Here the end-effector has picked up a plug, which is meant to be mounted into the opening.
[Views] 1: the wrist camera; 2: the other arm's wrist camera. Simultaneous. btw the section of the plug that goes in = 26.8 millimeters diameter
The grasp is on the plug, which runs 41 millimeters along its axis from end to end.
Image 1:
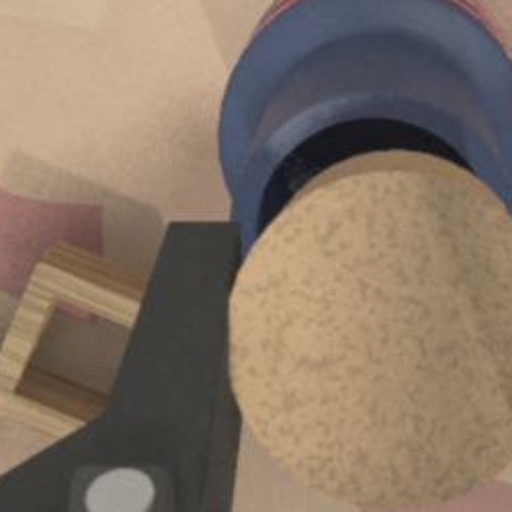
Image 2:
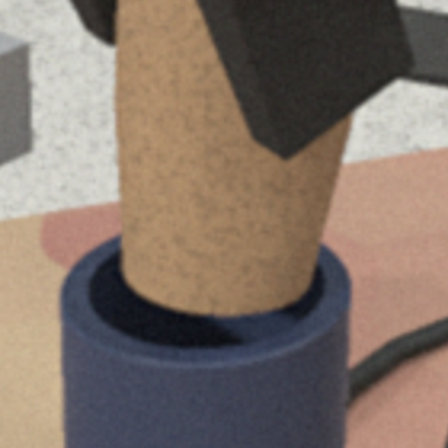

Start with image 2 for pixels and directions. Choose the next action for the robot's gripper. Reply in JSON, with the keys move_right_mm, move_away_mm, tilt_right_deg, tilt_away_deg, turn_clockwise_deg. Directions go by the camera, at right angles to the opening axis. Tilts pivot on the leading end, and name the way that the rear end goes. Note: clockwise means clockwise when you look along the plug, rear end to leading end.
{"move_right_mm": -1.1, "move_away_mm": 2.5, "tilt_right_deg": -5, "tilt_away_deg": -5, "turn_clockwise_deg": 0}
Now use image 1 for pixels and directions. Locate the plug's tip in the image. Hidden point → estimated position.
(397,245)
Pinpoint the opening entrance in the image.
(373,233)
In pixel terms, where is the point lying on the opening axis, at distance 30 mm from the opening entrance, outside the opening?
(372,329)
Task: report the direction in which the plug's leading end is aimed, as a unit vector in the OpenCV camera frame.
[0.02, 0.01, 1.00]
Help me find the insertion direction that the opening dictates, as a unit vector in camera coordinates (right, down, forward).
[0.00, -0.11, 0.99]
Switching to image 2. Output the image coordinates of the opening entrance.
(208,284)
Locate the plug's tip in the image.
(218,271)
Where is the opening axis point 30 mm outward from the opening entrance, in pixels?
(209,54)
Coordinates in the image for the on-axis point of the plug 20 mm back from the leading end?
(234,113)
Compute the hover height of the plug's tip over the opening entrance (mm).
3 mm
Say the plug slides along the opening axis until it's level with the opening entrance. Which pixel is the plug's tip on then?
(217,295)
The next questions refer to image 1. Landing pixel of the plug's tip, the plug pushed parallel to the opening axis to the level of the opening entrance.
(396,237)
